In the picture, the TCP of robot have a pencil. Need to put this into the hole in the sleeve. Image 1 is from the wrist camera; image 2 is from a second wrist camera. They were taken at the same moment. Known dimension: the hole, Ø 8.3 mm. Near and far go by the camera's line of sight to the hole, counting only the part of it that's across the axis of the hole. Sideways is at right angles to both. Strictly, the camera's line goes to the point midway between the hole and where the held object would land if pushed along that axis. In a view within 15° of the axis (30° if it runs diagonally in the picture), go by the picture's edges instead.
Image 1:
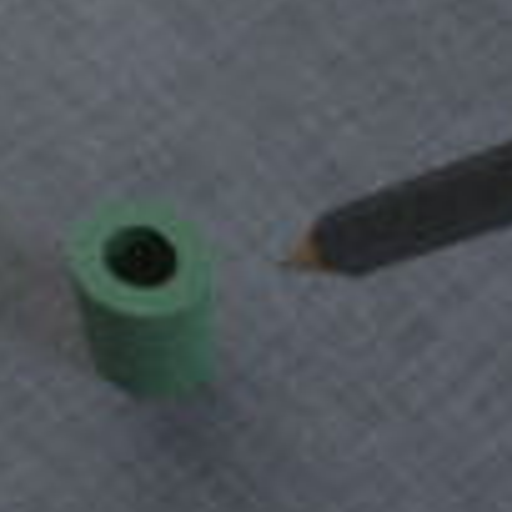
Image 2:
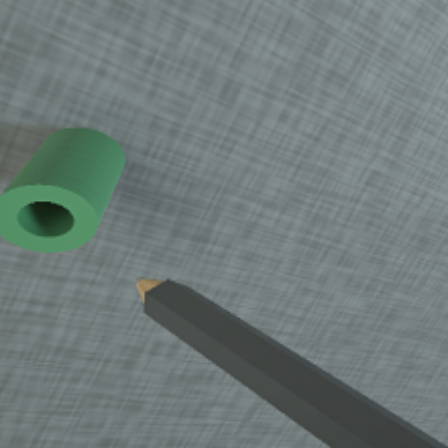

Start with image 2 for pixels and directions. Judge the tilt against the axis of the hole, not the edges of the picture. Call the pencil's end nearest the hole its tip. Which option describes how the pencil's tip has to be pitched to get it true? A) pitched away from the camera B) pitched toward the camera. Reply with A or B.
B

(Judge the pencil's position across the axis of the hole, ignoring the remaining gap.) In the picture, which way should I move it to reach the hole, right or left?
left

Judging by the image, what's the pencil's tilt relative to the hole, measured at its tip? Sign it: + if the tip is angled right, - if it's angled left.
-22.2°

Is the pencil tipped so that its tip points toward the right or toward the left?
Its tip points toward the left.
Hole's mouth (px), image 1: (140, 257)
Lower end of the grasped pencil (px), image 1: (280, 266)
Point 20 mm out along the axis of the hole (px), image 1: (134, 191)
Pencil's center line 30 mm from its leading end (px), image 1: (445, 207)
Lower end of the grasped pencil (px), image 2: (137, 279)
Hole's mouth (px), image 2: (46, 219)
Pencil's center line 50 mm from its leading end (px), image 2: (296, 385)
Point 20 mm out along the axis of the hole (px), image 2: (14, 271)
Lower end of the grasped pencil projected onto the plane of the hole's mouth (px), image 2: (152, 223)
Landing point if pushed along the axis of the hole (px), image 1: (272, 331)
